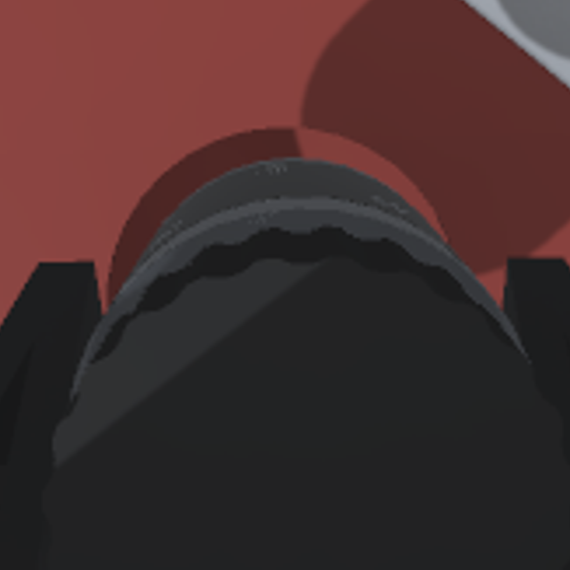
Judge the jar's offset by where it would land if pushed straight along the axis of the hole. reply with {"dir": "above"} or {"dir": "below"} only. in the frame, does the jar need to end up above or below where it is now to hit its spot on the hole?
{"dir": "below"}
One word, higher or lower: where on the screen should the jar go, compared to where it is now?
lower
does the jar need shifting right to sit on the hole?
no
